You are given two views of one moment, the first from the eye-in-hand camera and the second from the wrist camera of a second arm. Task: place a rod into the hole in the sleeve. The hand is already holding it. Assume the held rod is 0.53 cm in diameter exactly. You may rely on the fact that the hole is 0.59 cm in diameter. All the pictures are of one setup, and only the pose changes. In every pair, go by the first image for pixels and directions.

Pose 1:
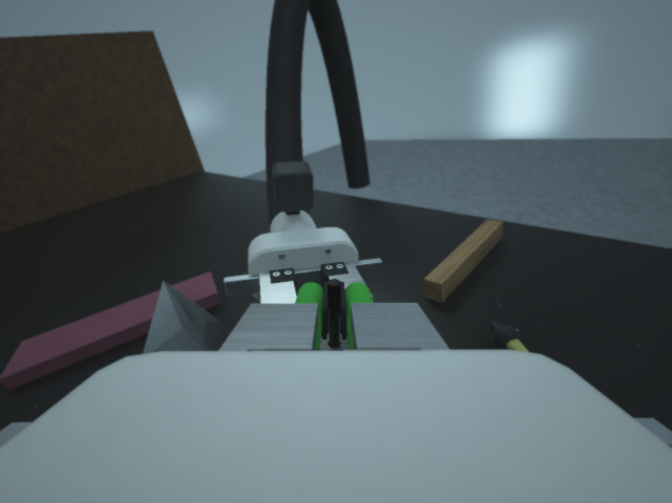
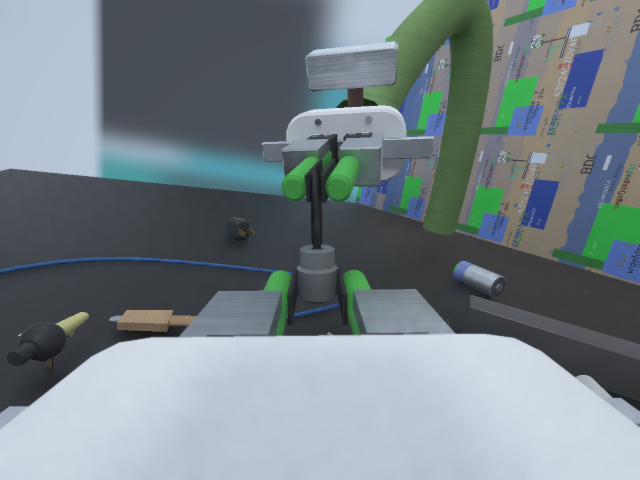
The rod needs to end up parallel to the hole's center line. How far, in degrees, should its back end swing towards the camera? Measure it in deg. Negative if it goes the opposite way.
0.0
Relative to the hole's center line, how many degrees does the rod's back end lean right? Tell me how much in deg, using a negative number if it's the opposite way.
0.0
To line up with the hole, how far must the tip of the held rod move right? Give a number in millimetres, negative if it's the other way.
0.0
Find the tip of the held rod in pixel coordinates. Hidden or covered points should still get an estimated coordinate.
(334, 343)

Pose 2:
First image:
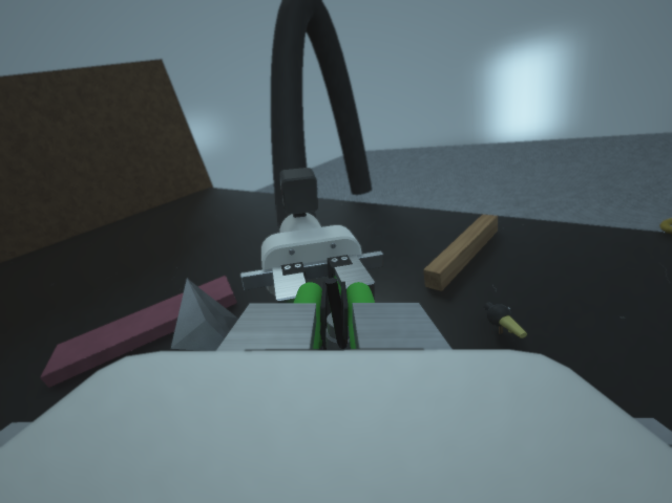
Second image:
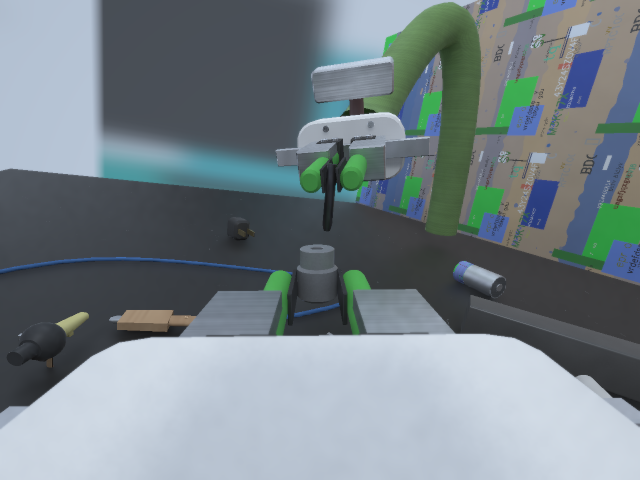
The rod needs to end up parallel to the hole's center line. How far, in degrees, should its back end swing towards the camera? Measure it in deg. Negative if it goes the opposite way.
+4.3
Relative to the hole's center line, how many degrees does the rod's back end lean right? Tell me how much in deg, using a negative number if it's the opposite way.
-5.8
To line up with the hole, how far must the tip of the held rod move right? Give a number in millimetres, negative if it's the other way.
-0.3
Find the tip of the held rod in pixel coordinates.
(343, 346)

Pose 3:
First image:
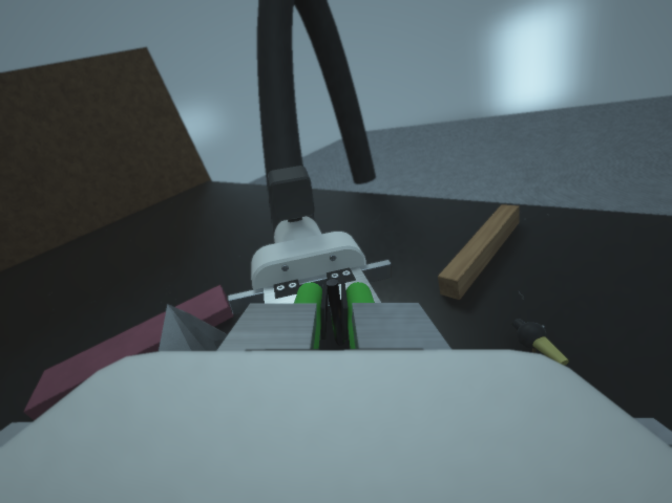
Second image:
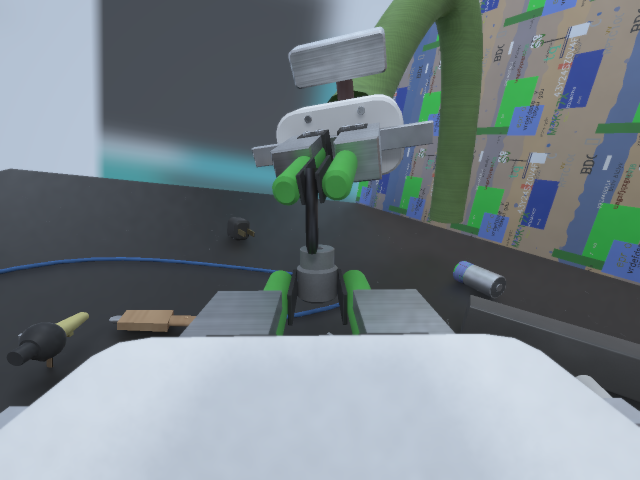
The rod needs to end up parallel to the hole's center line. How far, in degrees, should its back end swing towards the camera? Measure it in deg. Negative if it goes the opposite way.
+1.2
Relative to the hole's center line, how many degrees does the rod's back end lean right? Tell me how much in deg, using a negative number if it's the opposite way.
-0.1
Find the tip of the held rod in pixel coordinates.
(340, 343)

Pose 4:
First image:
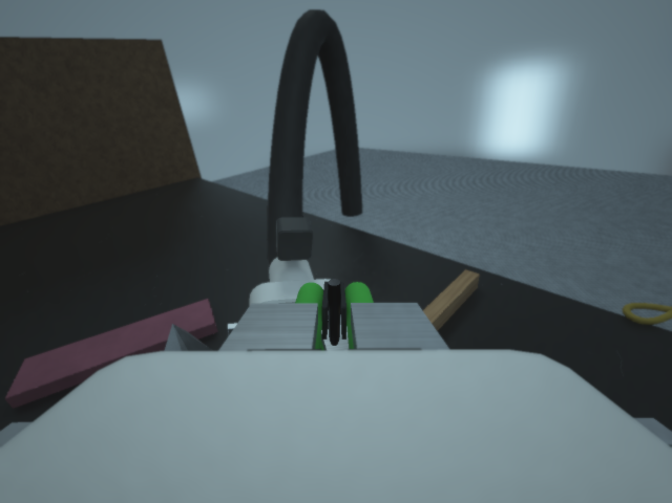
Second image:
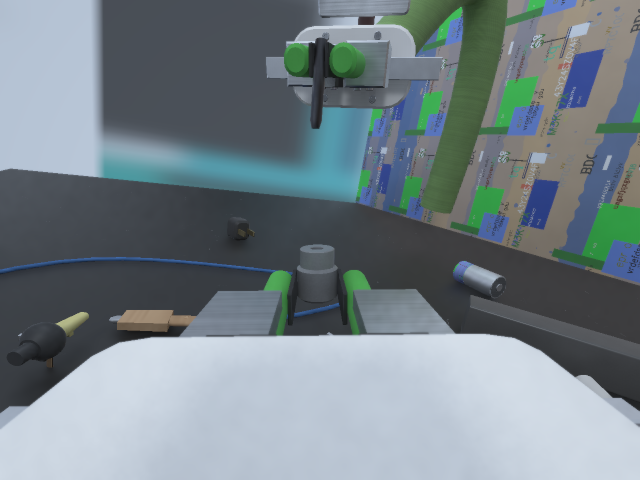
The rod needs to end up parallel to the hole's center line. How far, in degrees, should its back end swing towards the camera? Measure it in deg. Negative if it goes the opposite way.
-0.8
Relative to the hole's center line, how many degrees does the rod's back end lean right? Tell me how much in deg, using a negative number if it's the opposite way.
-4.7
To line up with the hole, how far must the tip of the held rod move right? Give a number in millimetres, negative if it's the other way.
-2.0
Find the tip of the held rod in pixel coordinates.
(334, 343)

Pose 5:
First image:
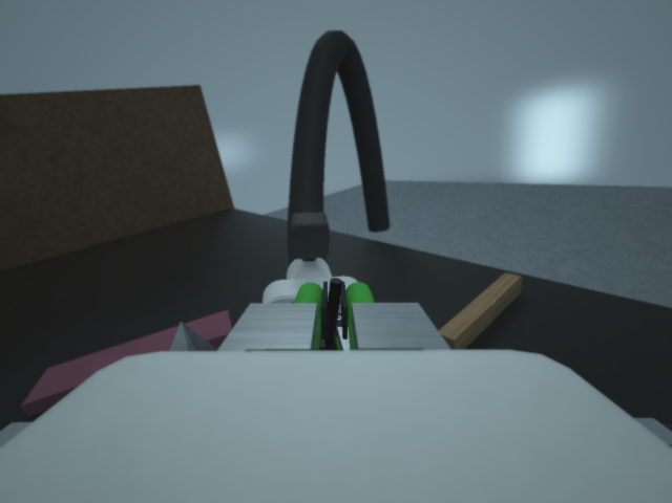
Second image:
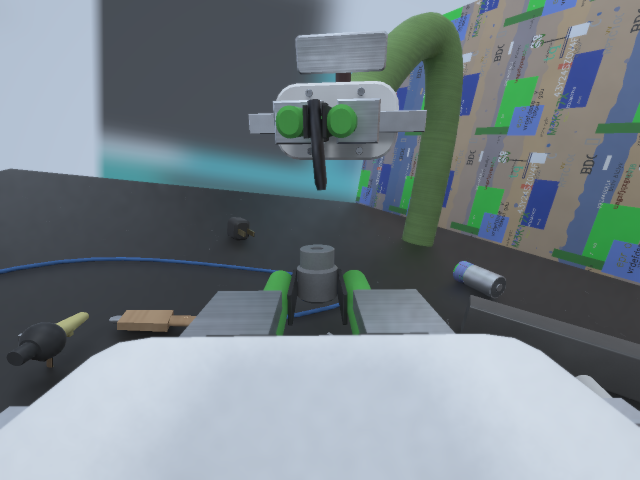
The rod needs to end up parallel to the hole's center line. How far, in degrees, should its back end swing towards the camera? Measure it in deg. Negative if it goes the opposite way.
-0.3
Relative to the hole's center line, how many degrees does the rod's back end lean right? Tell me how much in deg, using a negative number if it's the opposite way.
+4.9
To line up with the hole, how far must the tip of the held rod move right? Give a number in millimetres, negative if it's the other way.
+3.2
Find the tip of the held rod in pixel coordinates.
(328, 346)
